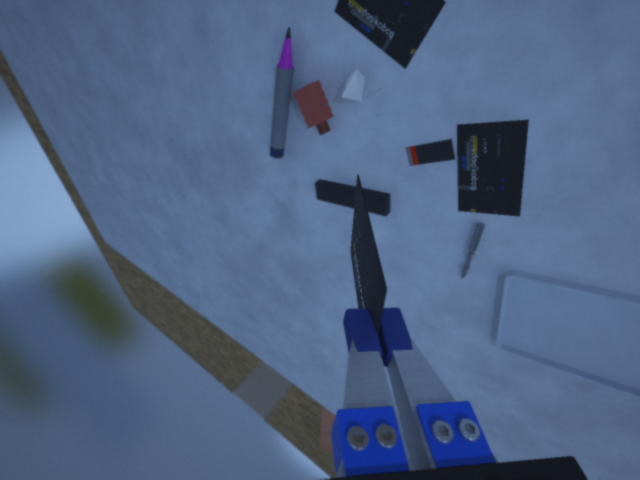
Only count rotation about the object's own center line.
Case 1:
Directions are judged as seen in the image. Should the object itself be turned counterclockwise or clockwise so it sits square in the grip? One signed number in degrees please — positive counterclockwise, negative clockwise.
-4
